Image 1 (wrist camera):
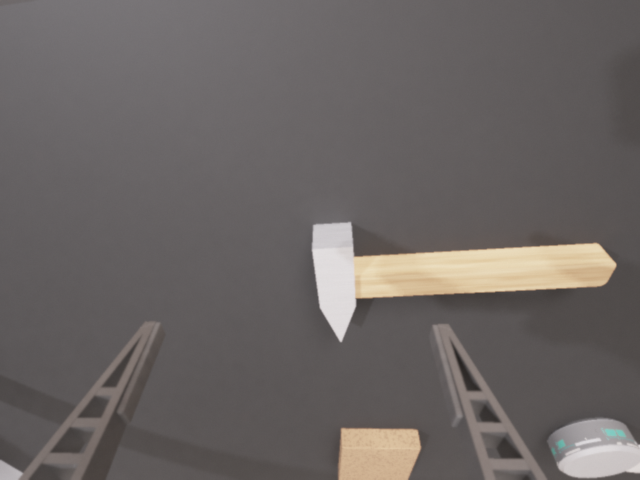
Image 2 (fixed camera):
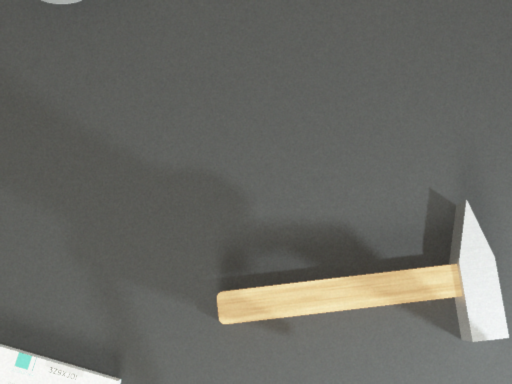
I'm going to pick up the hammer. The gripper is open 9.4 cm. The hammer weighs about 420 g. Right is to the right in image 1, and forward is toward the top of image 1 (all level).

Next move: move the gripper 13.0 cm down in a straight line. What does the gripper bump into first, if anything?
The table
